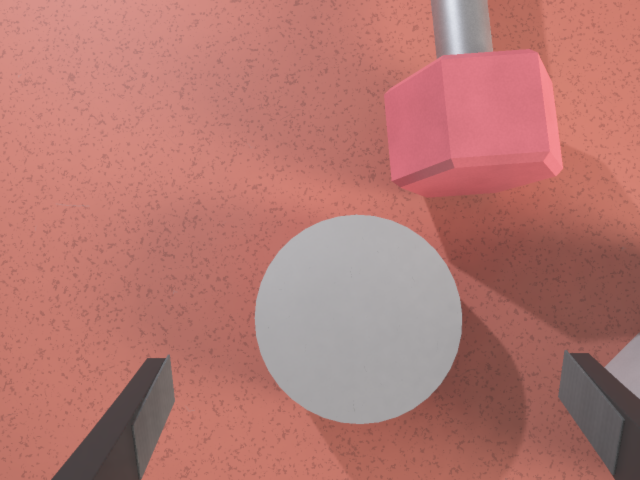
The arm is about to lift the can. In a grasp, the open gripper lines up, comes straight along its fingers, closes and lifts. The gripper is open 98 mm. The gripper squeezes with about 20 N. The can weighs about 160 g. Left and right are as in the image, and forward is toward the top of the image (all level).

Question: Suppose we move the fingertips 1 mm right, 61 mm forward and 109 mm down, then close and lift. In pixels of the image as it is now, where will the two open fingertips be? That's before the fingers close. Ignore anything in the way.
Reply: [244, 211] and [457, 209]

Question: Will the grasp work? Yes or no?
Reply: No
